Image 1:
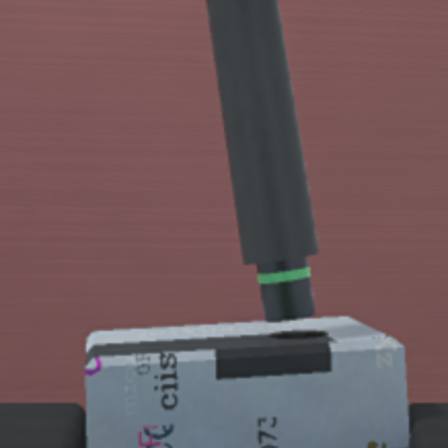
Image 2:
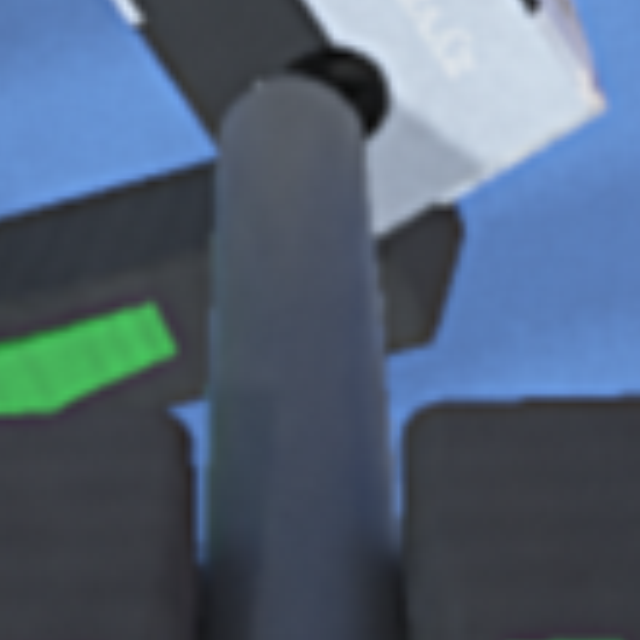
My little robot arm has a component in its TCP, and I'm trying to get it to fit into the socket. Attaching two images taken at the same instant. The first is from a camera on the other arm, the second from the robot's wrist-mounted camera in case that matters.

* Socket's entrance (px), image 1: (297, 334)
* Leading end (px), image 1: (290, 318)
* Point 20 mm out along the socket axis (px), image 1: (288, 135)
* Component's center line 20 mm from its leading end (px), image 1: (259, 118)
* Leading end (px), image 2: (290, 117)
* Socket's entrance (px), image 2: (334, 98)
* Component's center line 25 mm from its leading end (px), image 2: (295, 289)
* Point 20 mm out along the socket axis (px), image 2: (349, 272)
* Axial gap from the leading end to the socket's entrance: 1.9 mm
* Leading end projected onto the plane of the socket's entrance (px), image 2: (289, 102)
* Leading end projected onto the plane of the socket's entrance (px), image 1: (291, 338)
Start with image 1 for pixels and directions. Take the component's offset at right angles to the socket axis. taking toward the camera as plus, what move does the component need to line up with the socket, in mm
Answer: -2.3 mm
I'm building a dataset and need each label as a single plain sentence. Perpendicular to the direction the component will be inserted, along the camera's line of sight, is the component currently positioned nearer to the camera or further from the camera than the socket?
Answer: It is positioned nearer to the camera.
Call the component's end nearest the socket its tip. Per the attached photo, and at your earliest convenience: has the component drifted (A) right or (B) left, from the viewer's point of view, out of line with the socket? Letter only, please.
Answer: B
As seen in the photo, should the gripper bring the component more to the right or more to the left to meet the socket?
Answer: It should bring it more to the right.
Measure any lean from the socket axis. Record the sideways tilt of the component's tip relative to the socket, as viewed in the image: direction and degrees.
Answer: Right, 6.3°
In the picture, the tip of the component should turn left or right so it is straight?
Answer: left
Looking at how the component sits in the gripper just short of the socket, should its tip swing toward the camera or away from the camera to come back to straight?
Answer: Its tip should swing 1.6° away from the camera.
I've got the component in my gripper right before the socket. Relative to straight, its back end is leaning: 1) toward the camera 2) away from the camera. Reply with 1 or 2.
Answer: 2
